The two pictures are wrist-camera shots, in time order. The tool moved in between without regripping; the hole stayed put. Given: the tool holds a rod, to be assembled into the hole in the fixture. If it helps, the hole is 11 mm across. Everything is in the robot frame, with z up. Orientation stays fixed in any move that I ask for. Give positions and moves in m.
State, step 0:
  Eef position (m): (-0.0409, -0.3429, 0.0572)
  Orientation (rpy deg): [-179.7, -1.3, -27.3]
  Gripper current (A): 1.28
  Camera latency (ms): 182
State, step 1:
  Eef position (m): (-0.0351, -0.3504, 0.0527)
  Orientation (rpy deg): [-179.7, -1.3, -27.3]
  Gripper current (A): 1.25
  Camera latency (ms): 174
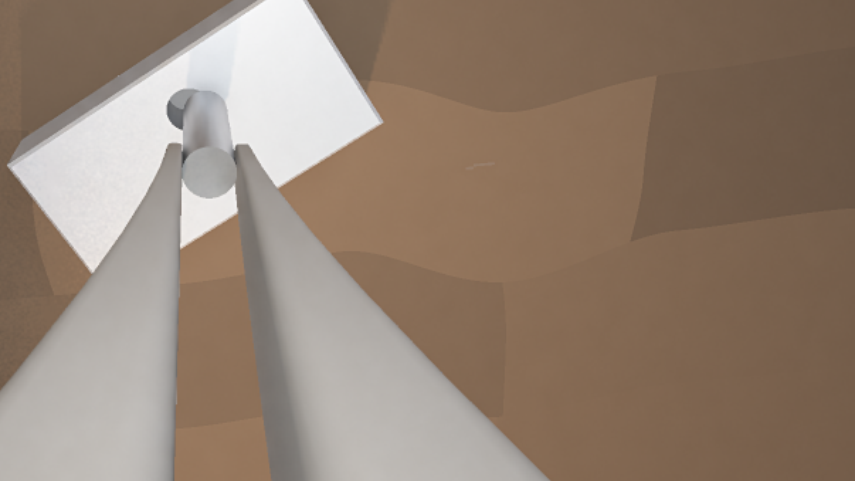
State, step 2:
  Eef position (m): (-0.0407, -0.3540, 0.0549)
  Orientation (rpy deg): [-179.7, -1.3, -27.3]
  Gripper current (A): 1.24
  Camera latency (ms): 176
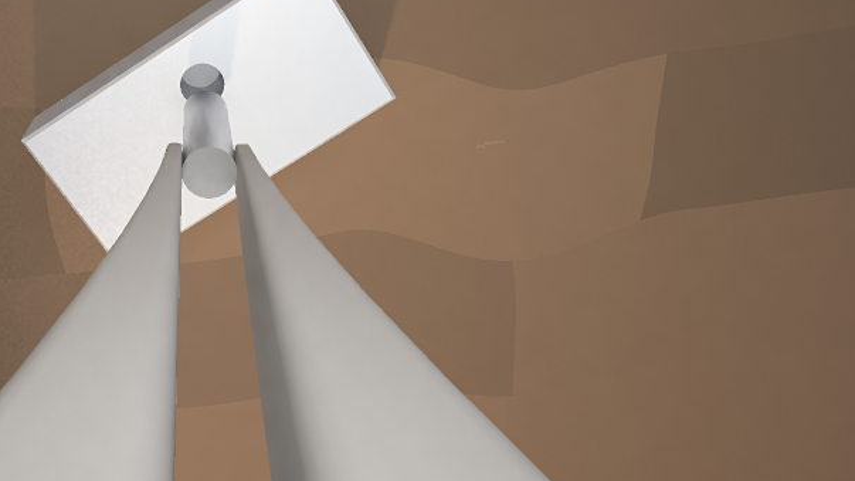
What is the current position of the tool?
(-0.0407, -0.3540, 0.0549)
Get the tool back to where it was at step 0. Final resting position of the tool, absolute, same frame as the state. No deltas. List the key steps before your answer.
Now at (-0.0407, -0.3540, 0.0549)
Move by (-0.0002, 0.0111, 0.0023)
x: -0.0407 - 0.0002 = -0.0409
y: -0.3540 + 0.0111 = -0.3429
z: 0.0549 + 0.0023 = 0.0572
So: (-0.0409, -0.3429, 0.0572)
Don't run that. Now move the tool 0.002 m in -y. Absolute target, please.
(-0.0407, -0.3560, 0.0549)
